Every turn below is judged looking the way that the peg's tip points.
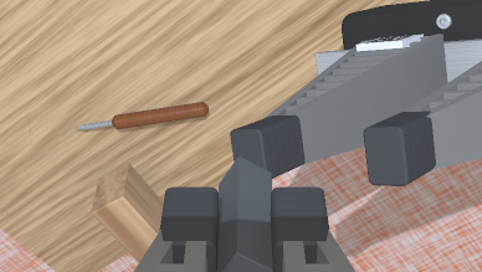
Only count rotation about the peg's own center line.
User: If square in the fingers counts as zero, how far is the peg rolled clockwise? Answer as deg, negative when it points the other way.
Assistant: 31.4
